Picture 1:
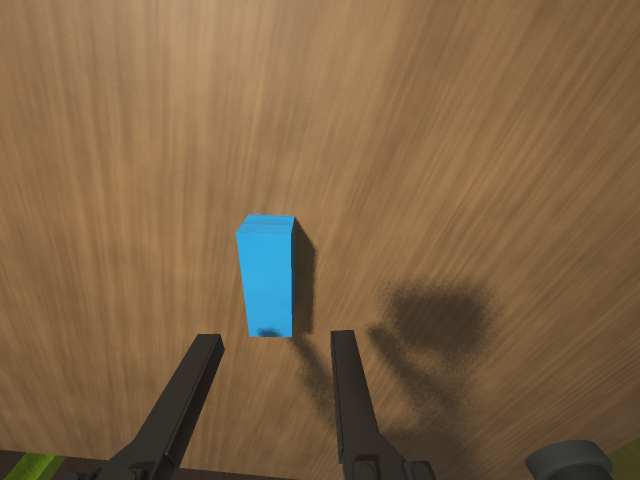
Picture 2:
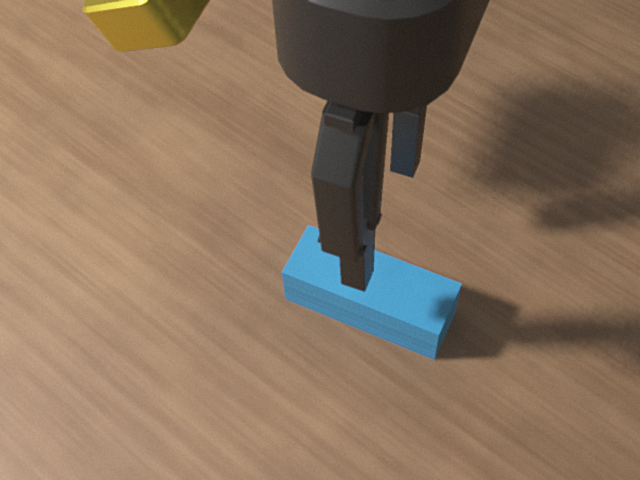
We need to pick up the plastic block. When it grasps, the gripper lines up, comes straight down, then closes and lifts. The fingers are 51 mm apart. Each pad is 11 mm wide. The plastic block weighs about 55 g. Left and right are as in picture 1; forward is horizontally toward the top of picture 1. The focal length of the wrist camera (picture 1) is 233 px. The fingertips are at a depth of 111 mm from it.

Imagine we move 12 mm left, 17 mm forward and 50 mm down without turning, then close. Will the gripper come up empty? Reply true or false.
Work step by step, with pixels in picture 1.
Open fingertips: [226, 256] and [307, 254]
Their height above the table: 12 mm
Way in: clear.
The fingers overlap it by 15 mm from their tips.
Width at the pads: 28 mm
Once gripped, the pads press on it head-on.
Weight: about 55 g
Center of mass: [271, 278], 17 mm horizontally from the middle of where it's gripped
The pads can hold that.
Answer: false

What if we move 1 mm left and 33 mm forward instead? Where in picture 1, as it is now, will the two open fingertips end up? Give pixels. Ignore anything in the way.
[205, 286] and [330, 283]

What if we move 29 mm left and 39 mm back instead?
[183, 392] and [276, 389]

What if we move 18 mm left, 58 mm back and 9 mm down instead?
[216, 393] and [298, 390]
